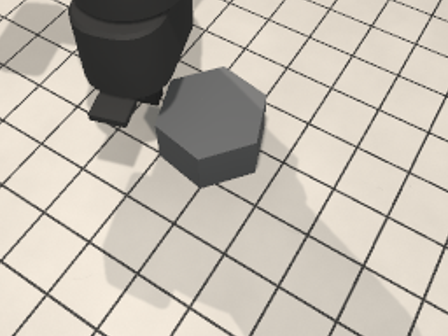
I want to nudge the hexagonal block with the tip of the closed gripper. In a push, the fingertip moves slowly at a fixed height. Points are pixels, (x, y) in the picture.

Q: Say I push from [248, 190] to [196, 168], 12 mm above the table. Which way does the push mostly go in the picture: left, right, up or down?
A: left

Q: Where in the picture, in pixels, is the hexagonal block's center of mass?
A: [212, 125]

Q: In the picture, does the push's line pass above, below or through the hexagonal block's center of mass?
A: Below it

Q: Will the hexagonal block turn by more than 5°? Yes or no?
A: Yes
